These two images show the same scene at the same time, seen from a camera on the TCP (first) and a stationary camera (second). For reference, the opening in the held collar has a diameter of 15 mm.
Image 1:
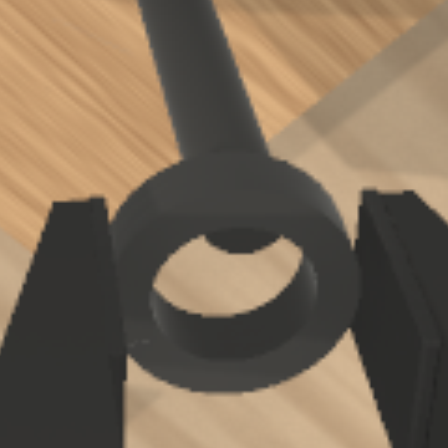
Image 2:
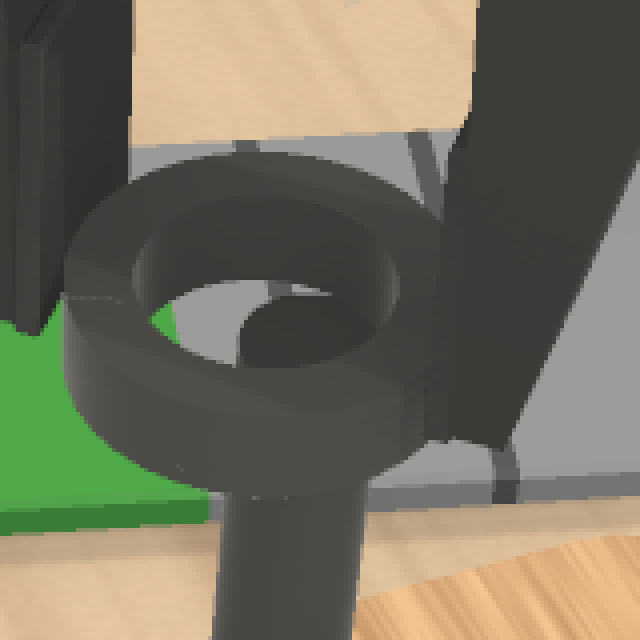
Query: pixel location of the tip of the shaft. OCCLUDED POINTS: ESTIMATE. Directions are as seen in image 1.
(245, 217)
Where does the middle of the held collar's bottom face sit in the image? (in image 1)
(223, 252)
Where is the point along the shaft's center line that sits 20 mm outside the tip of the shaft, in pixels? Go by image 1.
(294, 367)
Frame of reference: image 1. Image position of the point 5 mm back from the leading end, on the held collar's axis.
(231, 286)
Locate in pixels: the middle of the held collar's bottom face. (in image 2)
(261, 365)
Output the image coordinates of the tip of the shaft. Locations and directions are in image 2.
(312, 343)
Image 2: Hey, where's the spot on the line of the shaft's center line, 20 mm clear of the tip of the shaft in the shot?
(340, 75)
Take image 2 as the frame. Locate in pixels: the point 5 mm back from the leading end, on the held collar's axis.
(264, 298)
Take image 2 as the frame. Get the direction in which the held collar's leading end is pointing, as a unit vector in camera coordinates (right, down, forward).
[-0.01, 0.68, 0.73]
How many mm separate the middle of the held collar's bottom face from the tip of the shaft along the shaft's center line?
1 mm
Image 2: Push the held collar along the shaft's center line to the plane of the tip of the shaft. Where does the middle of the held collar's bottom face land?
(260, 372)
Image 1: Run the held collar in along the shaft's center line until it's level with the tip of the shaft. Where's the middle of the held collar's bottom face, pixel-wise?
(222, 248)
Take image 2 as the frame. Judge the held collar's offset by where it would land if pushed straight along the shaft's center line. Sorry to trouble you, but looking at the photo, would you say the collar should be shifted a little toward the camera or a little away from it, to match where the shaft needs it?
away
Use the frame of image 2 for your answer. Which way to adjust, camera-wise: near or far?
Far.
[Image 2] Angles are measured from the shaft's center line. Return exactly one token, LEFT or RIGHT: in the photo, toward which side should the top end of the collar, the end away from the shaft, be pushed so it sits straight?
RIGHT
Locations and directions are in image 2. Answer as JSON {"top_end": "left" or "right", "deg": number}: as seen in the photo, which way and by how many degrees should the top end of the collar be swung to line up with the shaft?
{"top_end": "right", "deg": 2}
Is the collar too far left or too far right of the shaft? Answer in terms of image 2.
left
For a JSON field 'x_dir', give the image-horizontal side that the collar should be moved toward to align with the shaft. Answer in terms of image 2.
right
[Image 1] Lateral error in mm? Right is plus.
-3 mm
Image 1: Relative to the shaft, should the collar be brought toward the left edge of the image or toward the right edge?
It should be brought toward the right edge.
